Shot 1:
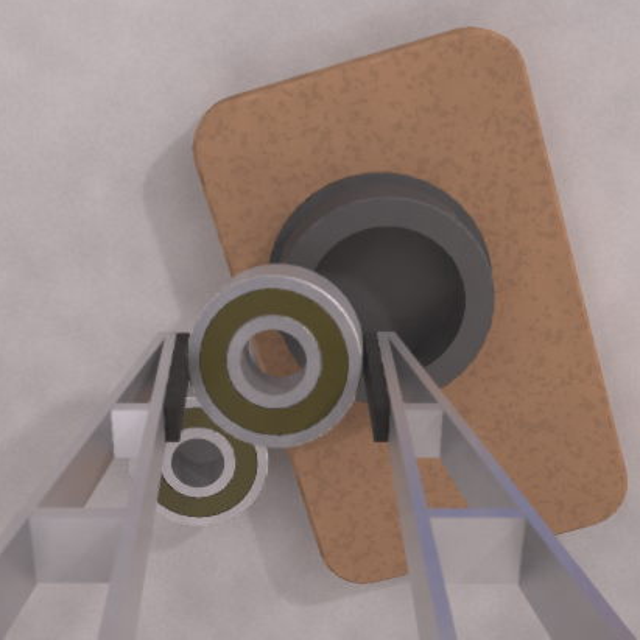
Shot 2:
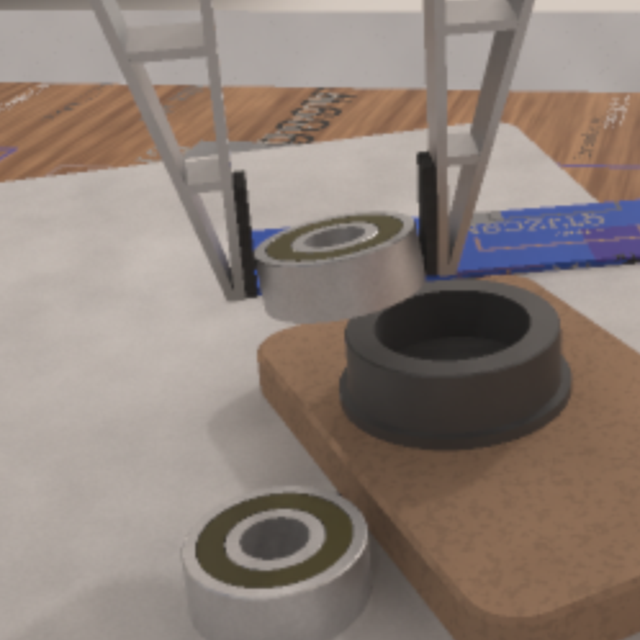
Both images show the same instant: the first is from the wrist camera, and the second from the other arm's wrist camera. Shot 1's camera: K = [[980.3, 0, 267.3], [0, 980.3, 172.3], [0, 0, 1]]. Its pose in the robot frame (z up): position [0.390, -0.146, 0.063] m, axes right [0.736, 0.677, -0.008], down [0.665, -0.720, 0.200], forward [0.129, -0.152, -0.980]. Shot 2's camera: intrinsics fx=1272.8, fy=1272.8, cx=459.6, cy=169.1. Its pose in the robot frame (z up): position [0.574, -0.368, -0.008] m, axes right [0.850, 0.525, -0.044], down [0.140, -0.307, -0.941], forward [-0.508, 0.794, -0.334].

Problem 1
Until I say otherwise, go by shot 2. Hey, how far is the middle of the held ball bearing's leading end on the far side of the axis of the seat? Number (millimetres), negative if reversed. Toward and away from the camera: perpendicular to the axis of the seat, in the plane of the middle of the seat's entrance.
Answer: -6.8
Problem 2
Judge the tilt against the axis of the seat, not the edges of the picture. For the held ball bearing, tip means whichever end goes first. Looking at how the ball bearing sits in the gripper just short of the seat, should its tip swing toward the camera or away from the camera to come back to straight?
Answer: Its tip should swing 5.9° away from the camera.
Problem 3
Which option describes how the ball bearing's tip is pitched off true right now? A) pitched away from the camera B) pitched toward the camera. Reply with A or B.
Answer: B
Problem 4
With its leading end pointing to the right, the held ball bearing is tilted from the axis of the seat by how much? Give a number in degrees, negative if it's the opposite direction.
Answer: 6.7
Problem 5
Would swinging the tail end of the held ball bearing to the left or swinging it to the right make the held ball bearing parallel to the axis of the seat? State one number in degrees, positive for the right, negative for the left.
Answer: 6.7
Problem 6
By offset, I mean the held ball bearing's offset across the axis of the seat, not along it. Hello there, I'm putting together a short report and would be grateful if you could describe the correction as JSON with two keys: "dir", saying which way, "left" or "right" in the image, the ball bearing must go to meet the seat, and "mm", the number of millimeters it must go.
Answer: {"dir": "right", "mm": 20.2}
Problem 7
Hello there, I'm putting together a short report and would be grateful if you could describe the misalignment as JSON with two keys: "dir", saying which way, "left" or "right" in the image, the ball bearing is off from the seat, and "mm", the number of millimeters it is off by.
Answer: {"dir": "left", "mm": 20.2}
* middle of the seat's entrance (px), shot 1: (385, 303)
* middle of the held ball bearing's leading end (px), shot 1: (279, 346)
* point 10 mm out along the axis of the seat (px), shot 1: (391, 321)
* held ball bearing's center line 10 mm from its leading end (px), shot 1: (273, 360)
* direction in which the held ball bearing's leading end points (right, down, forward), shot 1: [0.11, -0.08, 0.99]
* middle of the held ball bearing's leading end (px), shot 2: (345, 291)
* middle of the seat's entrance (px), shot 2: (452, 323)
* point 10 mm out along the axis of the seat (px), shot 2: (450, 277)
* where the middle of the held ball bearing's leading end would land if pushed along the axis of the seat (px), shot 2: (350, 346)
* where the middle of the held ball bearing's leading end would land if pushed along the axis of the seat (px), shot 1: (279, 324)
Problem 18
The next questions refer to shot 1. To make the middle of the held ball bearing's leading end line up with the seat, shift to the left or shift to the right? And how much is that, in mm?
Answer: right, 21.3 mm
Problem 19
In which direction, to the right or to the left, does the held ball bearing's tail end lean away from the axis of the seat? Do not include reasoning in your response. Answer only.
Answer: left
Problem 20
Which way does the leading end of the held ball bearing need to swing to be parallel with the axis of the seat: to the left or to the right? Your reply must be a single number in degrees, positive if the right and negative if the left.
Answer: -4.7
